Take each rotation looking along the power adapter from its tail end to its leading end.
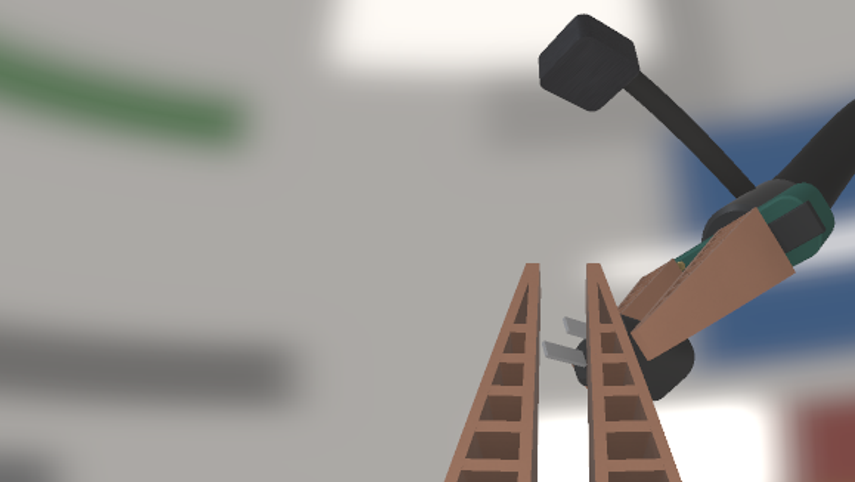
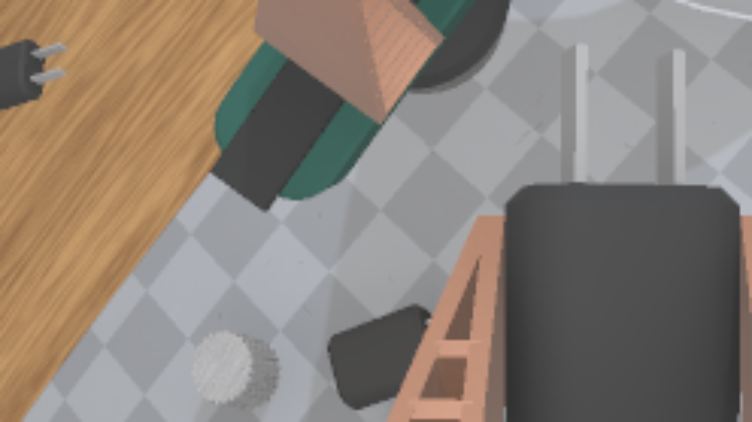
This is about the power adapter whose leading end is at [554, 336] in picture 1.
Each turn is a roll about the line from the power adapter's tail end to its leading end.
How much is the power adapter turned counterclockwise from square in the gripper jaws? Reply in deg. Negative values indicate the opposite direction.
-19
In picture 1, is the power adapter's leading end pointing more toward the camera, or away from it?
toward
